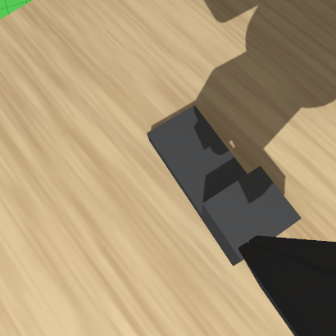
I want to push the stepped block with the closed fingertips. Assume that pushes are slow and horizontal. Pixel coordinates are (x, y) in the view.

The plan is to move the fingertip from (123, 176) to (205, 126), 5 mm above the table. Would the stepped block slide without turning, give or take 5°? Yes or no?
No
